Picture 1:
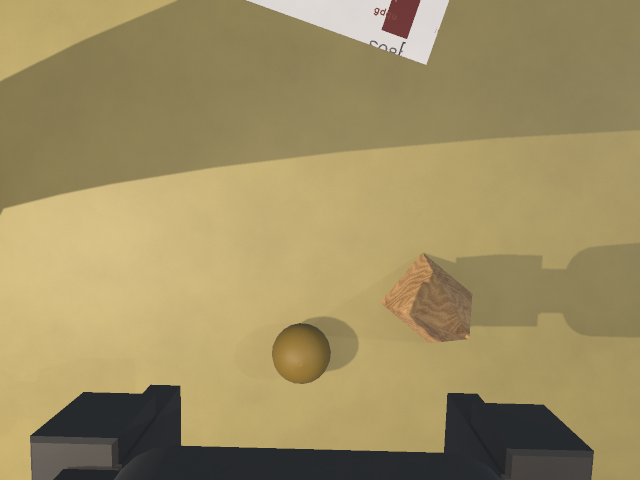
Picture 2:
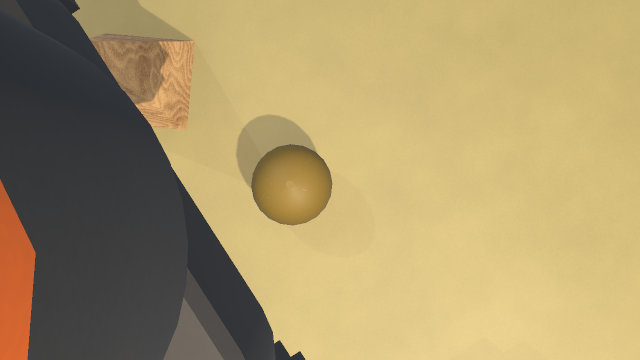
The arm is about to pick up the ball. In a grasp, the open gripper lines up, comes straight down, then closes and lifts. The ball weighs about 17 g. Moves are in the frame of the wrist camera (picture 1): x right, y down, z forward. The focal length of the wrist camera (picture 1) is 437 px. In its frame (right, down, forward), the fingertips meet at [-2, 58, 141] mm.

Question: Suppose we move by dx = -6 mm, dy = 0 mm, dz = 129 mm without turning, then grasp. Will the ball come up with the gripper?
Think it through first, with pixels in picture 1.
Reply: Open fingertips: [237, 331] and [375, 335]
Their height above the table: 29 mm
Way in: clear.
The fingers overlap it by 8 mm from their tips.
They meet a corner or a slope.
That's too steep for friction to hold.
Answer: No
